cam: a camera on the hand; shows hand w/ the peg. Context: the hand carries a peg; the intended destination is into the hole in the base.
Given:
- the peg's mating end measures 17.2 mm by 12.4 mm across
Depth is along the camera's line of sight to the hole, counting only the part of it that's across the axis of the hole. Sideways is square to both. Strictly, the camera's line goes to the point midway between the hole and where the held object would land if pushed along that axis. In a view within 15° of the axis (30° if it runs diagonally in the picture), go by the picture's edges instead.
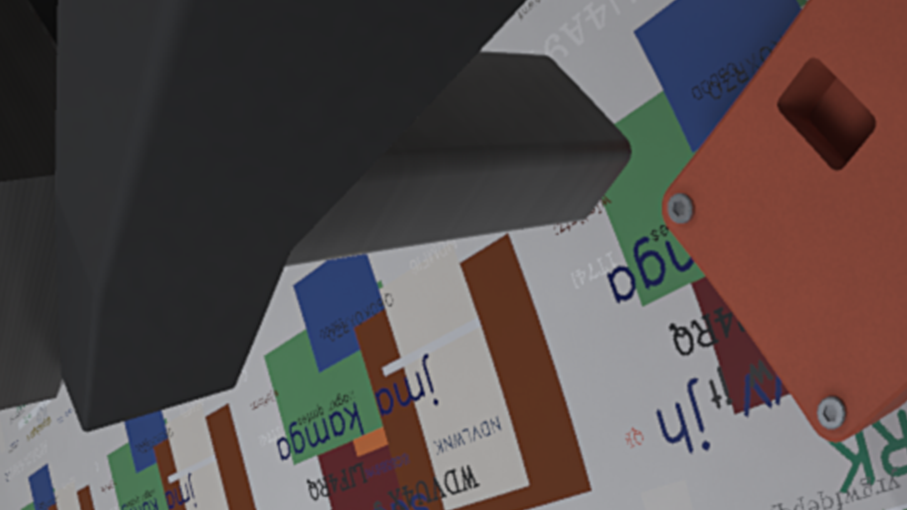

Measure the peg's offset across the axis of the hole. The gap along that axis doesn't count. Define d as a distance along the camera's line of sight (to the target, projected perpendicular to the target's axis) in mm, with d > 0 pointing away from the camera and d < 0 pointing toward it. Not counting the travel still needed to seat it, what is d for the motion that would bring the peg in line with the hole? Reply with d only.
-5
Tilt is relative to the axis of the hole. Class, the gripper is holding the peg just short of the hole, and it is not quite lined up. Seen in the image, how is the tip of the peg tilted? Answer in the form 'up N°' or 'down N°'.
up 6°
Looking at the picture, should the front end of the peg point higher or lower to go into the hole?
lower
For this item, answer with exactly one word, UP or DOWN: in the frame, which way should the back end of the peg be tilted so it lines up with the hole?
UP
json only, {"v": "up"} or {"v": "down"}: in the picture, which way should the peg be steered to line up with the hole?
{"v": "up"}
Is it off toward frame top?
No
